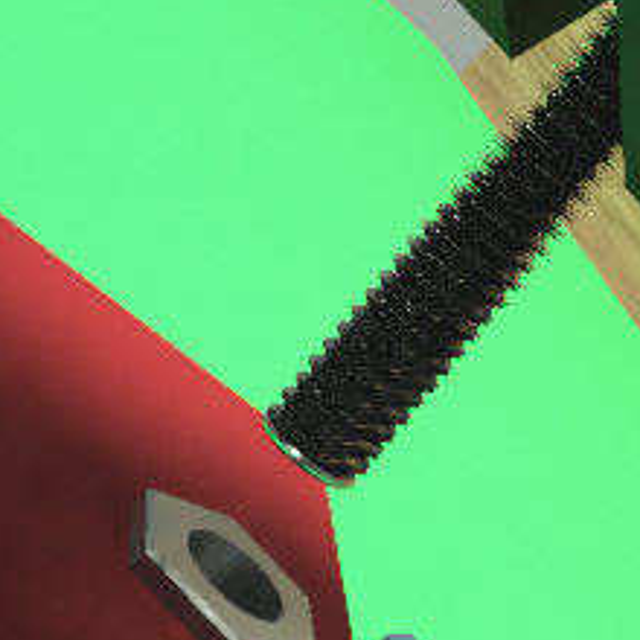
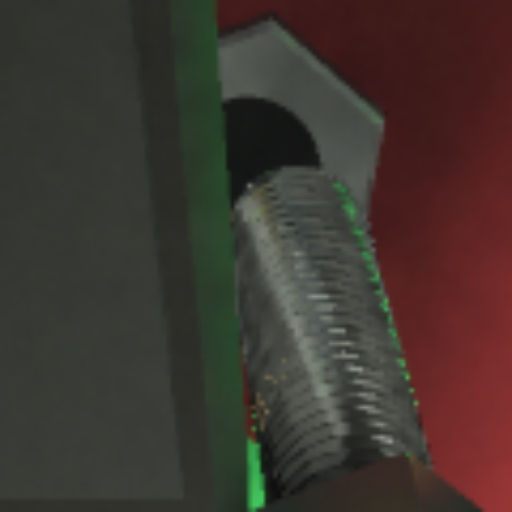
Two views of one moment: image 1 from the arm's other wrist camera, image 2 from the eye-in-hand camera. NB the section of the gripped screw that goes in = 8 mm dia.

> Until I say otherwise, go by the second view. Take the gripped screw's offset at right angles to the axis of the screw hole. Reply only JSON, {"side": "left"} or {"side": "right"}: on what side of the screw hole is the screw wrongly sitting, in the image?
{"side": "right"}

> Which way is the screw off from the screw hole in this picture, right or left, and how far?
Right, 3.0 mm

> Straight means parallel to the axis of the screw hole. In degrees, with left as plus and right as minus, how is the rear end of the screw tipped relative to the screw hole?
-6°

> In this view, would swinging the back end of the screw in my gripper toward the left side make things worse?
No

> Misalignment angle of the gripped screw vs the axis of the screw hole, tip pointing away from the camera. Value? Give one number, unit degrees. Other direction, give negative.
+1

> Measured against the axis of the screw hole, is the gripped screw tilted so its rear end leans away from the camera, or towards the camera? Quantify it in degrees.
Towards, 1°

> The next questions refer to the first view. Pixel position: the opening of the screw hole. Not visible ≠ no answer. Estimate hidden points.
(236,575)

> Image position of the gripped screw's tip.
(305,453)

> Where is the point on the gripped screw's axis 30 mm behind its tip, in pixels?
(596,106)

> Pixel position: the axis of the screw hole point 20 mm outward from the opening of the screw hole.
(445,370)

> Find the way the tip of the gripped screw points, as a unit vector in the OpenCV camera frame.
[-0.65, 0.75, 0.13]

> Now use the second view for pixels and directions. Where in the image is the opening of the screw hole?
(249,172)

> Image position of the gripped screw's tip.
(297,235)

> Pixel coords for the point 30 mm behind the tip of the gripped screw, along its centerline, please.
(345,471)

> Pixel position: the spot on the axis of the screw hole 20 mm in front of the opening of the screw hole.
(233,309)

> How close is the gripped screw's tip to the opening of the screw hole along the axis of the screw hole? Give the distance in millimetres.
8.9 mm

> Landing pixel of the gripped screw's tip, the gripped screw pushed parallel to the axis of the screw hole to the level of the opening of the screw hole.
(301,178)

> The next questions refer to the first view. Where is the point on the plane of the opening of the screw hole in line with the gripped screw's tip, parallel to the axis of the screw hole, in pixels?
(215,542)
